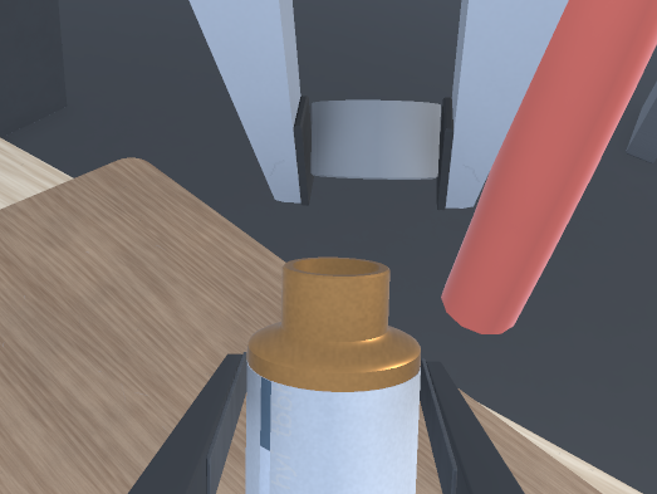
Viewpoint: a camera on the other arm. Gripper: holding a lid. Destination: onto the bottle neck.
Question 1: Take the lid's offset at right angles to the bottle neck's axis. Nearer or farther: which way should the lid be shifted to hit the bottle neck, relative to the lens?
Nearer
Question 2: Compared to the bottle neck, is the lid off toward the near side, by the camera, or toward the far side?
Toward the far side, 4.3 mm.
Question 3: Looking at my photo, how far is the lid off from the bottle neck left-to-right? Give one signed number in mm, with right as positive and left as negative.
+6.1 mm
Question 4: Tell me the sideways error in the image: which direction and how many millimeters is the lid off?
Right, 6.1 mm
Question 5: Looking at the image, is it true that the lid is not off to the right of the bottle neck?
No
